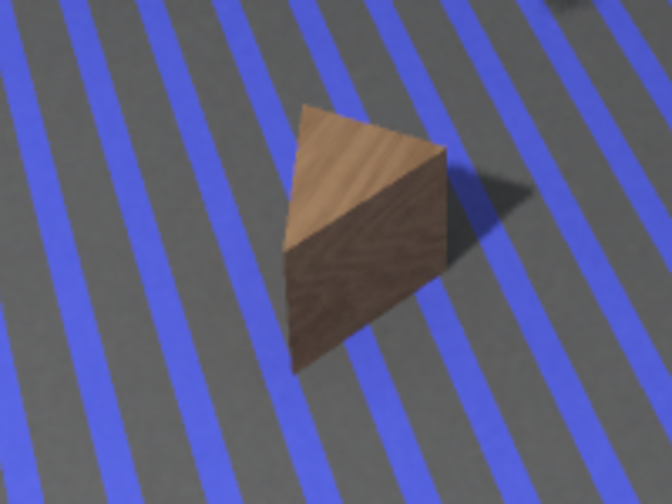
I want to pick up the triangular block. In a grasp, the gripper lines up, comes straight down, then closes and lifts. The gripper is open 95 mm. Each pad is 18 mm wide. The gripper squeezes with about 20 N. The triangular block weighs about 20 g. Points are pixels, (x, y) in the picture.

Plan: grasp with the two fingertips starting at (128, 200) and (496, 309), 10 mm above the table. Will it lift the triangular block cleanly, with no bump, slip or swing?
Yes.
